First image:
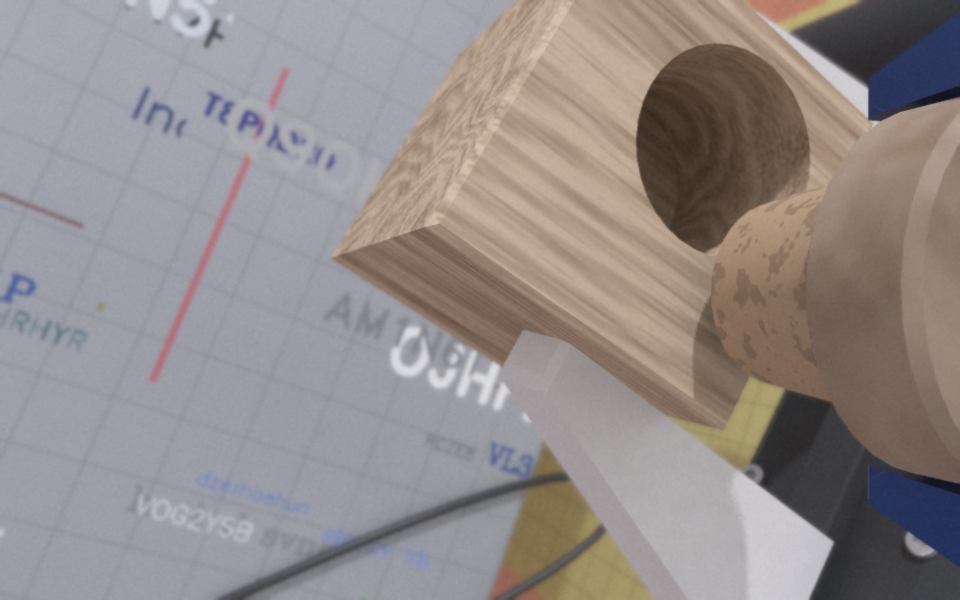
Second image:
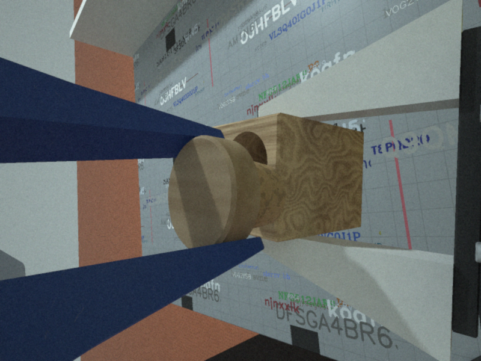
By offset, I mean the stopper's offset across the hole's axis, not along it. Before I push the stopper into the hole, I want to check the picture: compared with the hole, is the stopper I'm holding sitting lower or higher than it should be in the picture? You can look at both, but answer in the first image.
lower
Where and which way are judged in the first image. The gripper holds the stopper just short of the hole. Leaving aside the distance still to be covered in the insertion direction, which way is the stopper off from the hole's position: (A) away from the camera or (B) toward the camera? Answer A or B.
A
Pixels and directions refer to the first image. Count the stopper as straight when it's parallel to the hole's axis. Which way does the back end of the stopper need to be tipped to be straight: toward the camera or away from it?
The back end needs to be tipped toward the camera.
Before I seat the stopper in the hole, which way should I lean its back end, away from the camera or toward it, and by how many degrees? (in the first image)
Toward the camera, by 3 degrees.
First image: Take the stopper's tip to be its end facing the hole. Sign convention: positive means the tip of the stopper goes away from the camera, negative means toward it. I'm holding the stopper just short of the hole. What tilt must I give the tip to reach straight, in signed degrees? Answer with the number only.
3
